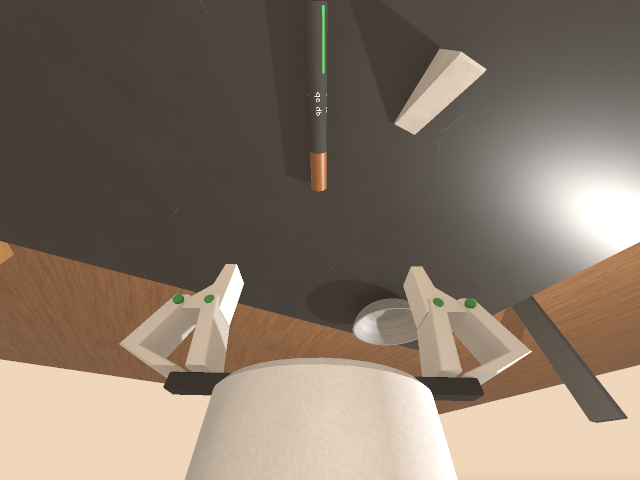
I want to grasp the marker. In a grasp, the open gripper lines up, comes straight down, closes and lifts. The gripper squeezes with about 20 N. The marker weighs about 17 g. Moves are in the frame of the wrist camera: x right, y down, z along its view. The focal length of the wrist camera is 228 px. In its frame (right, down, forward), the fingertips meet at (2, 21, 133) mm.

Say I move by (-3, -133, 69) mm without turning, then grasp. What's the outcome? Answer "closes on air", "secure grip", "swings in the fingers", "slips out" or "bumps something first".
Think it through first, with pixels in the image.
Open fingertips: (263, 112) and (373, 112)
Their height above the table: 5 mm
Way in: clear.
The fingers overlap it by 11 mm from their tips.
Width at the pads: 15 mm
Once gripped, the pads press on it head-on.
Weight: about 17 g
Center of mass: (317, 116), 3 mm horizontally from the middle of where it's gripped
The pads can hold that.
Answer: secure grip
